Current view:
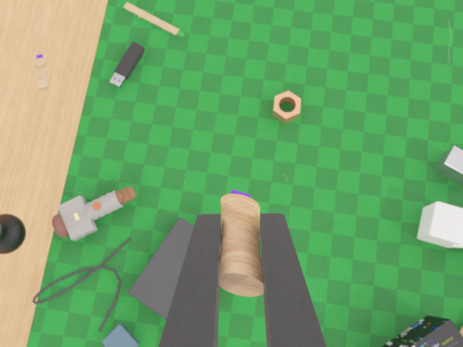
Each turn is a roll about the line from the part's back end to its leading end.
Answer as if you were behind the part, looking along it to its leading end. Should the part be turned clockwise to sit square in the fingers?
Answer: No
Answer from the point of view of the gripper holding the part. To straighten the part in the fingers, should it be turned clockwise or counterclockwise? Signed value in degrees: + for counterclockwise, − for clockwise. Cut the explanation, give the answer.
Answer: 21
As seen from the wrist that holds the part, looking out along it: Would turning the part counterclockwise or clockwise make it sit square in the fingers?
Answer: Counterclockwise
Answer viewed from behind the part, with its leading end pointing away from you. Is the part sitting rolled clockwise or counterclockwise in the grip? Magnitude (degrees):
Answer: Clockwise, 21°
